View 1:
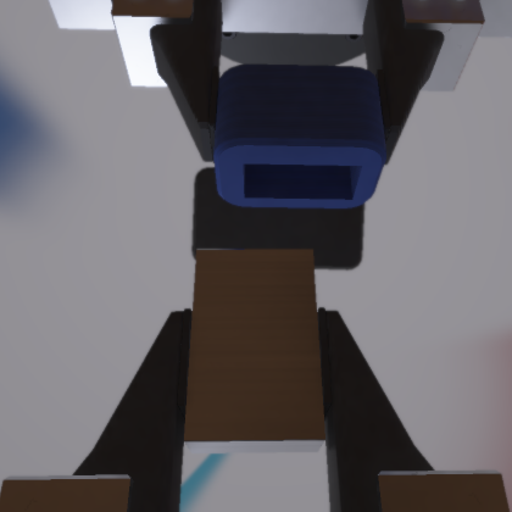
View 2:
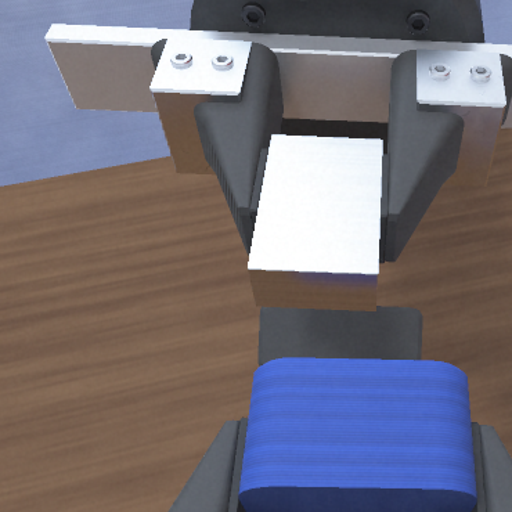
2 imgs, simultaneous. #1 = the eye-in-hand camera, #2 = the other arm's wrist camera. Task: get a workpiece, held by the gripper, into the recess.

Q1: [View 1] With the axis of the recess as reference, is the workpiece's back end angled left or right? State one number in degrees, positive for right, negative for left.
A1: 1
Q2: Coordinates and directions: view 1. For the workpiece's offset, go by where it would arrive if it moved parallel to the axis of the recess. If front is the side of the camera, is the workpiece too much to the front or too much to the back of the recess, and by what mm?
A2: Too much to the back, 3.4 mm.
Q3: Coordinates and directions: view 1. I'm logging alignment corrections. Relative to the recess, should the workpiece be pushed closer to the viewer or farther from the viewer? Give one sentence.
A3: It should be pushed closer to the viewer.
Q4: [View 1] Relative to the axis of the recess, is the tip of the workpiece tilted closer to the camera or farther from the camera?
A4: farther
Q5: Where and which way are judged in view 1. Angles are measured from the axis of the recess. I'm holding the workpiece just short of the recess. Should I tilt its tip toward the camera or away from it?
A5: Toward the camera.
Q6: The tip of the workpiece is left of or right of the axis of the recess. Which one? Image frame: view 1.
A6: left
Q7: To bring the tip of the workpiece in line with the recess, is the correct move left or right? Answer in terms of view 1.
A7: right
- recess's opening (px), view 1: (300, 182)
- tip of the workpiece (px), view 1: (254, 262)
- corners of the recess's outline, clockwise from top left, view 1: (243, 163), (362, 165), (352, 199), (244, 197)
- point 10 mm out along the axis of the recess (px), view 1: (301, 227)
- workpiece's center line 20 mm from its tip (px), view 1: (254, 369)
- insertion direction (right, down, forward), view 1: [0.01, -0.85, 0.53]
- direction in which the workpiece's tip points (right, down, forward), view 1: [-0.01, -0.83, 0.56]
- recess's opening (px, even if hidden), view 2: (364, 387)
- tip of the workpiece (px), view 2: (314, 291)
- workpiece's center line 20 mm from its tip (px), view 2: (323, 203)
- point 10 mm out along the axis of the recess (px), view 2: (365, 333)
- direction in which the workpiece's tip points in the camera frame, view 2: [-0.03, 0.82, -0.58]
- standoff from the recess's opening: 15.8 mm
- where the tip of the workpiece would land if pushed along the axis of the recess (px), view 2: (308, 376)
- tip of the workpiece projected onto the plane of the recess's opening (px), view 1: (256, 191)
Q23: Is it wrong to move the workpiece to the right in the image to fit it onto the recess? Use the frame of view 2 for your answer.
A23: No
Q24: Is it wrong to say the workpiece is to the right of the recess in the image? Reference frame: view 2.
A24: Yes
